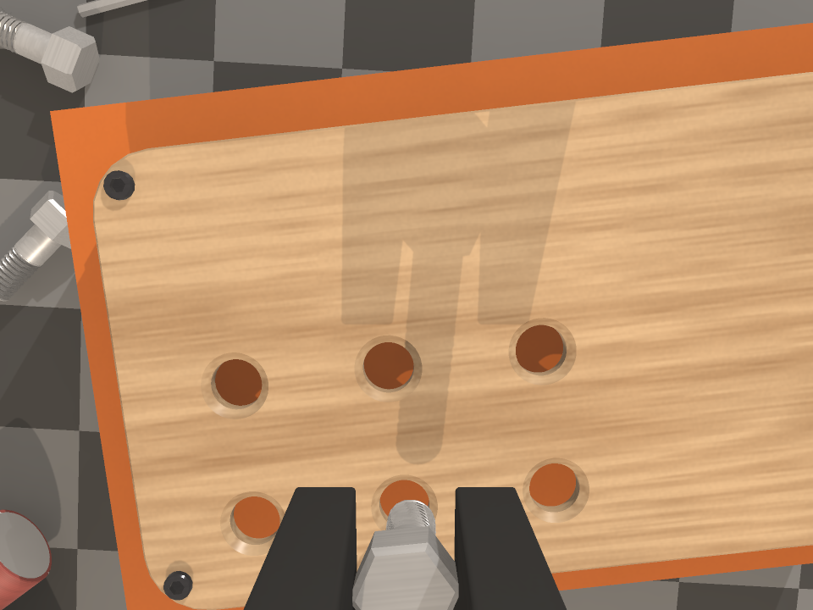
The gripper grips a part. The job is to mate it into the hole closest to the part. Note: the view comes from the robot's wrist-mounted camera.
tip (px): (411, 522)
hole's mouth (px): (404, 507)
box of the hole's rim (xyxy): [379, 482, 429, 531]
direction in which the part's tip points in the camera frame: [0.03, -0.04, 1.00]
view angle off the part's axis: 18.1 deg
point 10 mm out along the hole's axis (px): (404, 529)
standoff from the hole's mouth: 0.007 m
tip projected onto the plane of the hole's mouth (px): (411, 507)
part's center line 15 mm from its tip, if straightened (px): (412, 562)

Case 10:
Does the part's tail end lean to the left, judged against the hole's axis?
yes

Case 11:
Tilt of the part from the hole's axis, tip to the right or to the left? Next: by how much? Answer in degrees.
2.0 deg right

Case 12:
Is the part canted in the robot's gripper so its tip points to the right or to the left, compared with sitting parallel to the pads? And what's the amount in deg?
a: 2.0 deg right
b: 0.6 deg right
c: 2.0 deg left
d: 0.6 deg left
a

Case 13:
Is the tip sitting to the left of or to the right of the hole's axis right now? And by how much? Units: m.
0.001 m right

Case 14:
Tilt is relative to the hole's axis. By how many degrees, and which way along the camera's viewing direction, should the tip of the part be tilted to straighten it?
3.3° toward the camera
